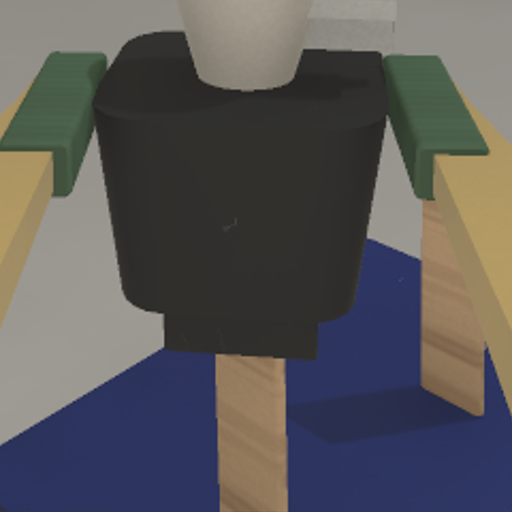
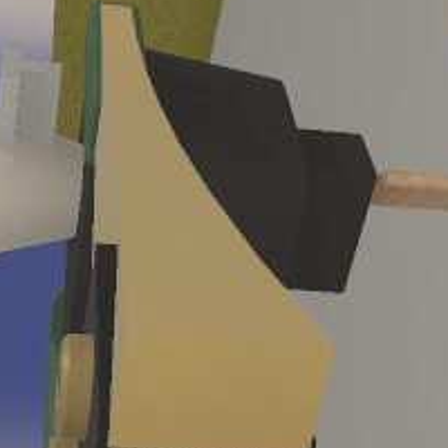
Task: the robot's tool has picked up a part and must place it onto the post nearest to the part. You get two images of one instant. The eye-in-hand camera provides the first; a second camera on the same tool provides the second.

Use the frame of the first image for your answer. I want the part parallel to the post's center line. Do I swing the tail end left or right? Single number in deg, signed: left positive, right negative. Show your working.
Leading end at (243, 334)
50 mm back along its center line: (246, 33)
If it were straight, that would be at (234, 30)
The difference has a component of 11.5 px right
At about 6.67 px/mm, that's 11.5 / 6.67 = 1.7 mm
Its tail end leans asin(1.7 / 50) = 2° that way, so its leading end points left
Final answer: +2
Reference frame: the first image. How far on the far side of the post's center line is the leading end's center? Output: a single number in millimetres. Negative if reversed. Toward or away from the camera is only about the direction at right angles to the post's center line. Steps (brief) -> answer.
The first image: leading end at (243, 334), post at (248, 331)
The second image: leading end at (352, 213), post at (369, 187)
Let g be the gap along the axis, d the offset away from the first image's camera, and s the offset to the right in the first image
s ≈ -0.9 mm
In the first image it looks -0.3 mm out along the axis: 0.84 g + 0.55 d = -0.3
In the second image it looks 4.3 mm across the axis (down is positive): -0.5 d - 0.86 s = 4.3
Solving: g = 4.3 mm, d = -7.1 mm
Final answer: -7.1
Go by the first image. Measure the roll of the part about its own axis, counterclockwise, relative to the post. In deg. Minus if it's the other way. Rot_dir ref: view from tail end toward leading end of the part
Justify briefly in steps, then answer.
Across its leading end, its midline runs from (169, 329) to (317, 339)
Matched to the post, that would run from (192, 302) to (299, 369)
So it's rolled about 39° counterclockwise
Final answer: +39
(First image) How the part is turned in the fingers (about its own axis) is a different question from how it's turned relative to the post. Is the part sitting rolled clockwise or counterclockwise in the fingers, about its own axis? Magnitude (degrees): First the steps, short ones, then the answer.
Across its leading end, its midline runs from (169, 329) to (317, 339)
Square in the fingers, that would run from (168, 333) to (317, 334)
So it's rolled about 5° clockwise
Final answer: 5° clockwise
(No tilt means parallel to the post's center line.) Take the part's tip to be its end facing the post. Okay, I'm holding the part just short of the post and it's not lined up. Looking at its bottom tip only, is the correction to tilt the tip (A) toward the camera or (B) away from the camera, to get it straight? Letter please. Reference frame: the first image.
A
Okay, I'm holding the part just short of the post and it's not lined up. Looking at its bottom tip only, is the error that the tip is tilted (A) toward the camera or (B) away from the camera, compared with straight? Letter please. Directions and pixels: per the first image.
B
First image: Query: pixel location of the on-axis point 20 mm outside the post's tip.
(245, 219)
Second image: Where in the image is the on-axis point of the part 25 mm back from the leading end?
(198, 201)
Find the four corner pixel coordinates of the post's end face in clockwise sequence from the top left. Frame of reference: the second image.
(358, 192), (381, 173), (382, 181), (358, 200)
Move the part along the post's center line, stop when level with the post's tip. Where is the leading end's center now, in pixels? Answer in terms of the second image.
(379, 215)
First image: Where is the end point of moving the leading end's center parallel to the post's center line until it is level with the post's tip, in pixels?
(243, 358)
